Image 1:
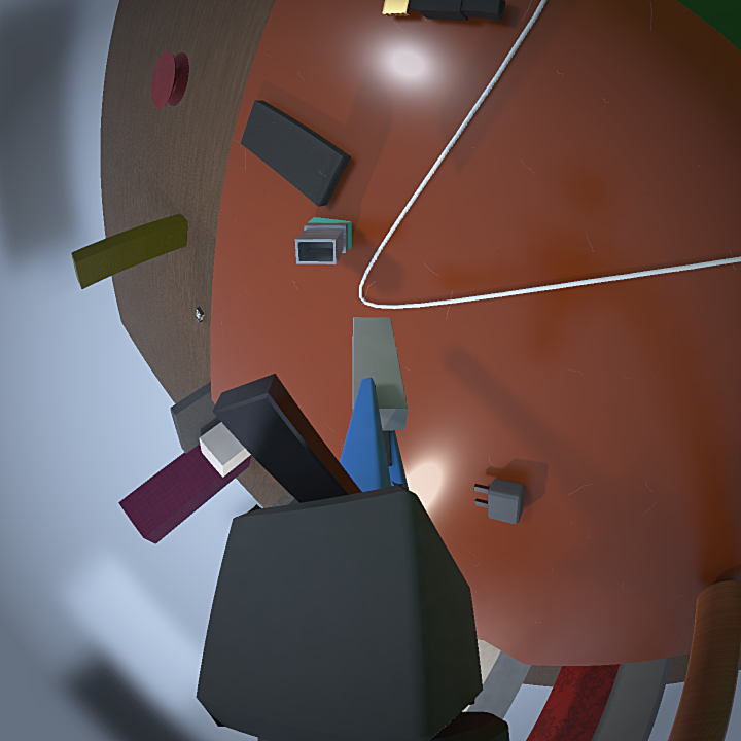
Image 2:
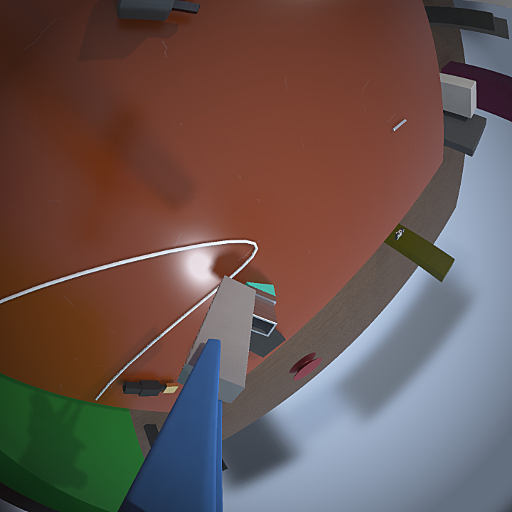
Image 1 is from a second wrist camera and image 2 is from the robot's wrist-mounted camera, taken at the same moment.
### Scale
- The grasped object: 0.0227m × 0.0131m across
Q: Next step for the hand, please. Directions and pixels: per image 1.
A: Tilt the grasped object's tail end 5° left, pivoting on its tip. Move the grasped object 47.7 mm left and 25.4 mm closer to the camera. Then guide it straight in.

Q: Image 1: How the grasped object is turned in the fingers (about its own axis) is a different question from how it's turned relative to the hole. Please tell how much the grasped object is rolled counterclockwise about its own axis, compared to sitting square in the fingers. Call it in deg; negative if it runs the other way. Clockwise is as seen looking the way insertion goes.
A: -24

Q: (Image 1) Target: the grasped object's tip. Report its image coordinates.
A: (371, 326)

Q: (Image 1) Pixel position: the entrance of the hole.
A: (315, 251)

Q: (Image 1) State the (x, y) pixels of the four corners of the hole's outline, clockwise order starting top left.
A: (297, 242), (333, 241), (333, 261), (298, 261)

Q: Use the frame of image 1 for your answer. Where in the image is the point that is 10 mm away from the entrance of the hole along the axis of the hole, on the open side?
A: (312, 256)

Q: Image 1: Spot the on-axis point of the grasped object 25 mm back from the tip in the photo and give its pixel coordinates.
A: (373, 349)

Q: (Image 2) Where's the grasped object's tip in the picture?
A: (236, 290)

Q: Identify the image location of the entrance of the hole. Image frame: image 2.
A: (259, 325)

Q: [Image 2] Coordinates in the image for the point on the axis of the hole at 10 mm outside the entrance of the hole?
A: (259, 333)

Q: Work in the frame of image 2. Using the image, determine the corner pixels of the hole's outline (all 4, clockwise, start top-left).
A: (251, 315), (274, 324), (267, 335), (244, 326)

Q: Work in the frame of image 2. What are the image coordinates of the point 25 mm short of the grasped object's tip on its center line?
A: (230, 311)

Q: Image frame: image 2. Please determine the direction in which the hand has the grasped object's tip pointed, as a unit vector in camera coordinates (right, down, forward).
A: [0.05, -0.31, 0.95]

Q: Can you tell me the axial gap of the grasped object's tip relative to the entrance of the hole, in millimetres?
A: 27.7

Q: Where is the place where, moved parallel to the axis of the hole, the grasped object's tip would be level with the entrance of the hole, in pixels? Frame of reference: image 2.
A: (238, 272)

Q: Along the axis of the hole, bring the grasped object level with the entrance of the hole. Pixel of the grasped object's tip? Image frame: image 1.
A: (373, 307)
